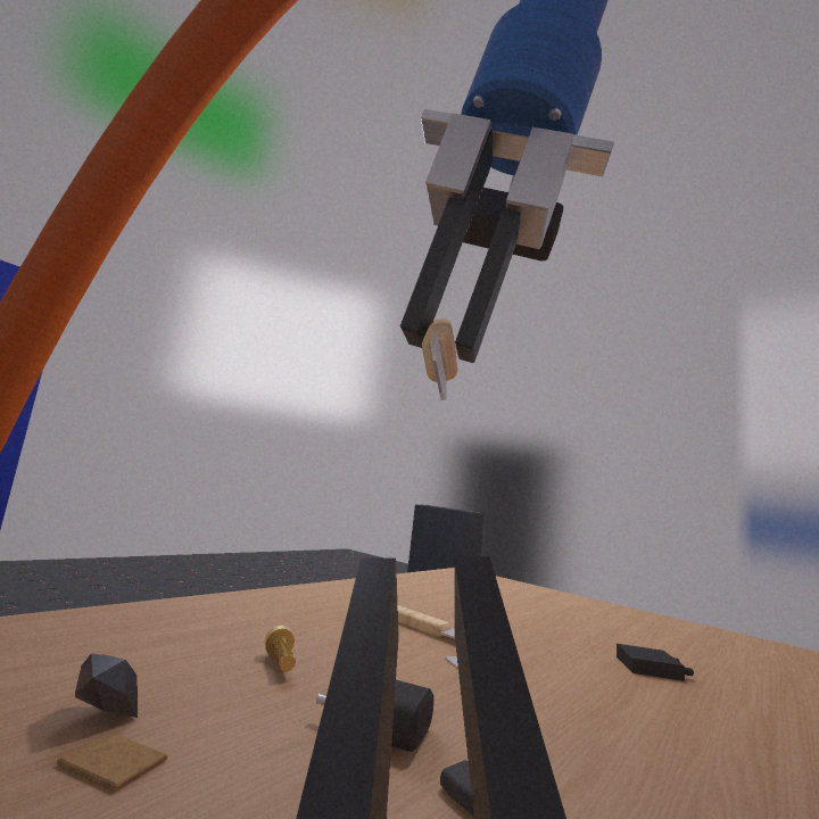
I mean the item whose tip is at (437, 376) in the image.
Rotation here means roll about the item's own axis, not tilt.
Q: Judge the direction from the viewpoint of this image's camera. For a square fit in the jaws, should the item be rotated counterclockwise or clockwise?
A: Clockwise
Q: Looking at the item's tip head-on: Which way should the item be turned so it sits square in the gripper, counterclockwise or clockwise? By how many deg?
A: Clockwise, 25°
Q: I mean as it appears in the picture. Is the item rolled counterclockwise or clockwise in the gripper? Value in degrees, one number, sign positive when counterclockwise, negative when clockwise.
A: 25
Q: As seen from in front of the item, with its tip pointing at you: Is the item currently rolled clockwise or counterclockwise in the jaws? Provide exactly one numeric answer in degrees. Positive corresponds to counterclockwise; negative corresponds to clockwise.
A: 25
